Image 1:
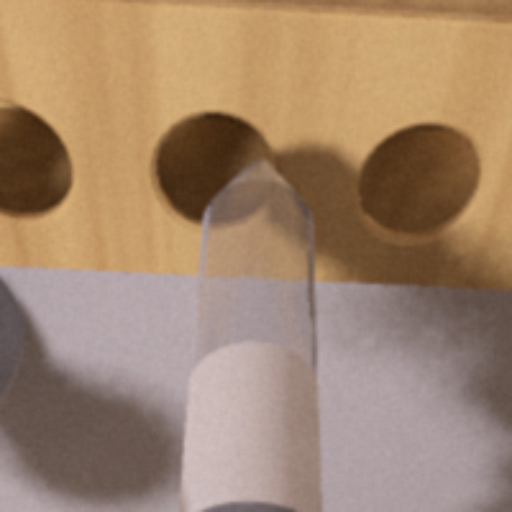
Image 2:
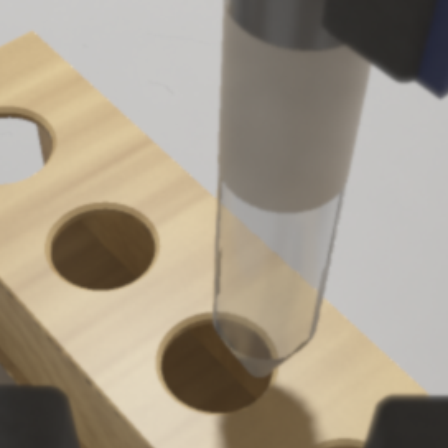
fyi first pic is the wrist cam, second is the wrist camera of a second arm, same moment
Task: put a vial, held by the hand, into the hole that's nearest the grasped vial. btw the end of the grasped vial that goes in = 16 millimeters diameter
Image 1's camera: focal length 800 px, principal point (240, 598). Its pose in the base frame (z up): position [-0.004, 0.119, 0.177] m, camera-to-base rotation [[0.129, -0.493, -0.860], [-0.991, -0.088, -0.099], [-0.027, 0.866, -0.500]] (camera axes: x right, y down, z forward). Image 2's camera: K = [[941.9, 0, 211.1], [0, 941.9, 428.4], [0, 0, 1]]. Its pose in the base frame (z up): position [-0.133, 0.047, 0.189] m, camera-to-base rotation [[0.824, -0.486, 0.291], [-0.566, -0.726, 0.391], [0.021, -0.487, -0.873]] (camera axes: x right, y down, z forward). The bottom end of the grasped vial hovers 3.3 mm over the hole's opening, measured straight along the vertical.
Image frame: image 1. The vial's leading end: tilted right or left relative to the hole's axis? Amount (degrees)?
0°
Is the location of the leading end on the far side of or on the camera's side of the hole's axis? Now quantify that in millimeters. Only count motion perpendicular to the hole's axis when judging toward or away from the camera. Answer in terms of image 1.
3.4 mm to the camera's side
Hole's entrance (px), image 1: (216, 177)
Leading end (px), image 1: (259, 172)
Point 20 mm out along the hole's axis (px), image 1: (210, 260)
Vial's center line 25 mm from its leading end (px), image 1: (256, 281)
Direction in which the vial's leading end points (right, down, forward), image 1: [0.03, -0.87, 0.50]
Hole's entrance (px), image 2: (217, 361)
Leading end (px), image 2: (259, 367)
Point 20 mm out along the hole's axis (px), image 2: (220, 288)
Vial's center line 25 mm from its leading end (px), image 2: (270, 270)
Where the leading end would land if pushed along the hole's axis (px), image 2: (258, 377)
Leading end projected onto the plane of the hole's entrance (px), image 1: (259, 159)
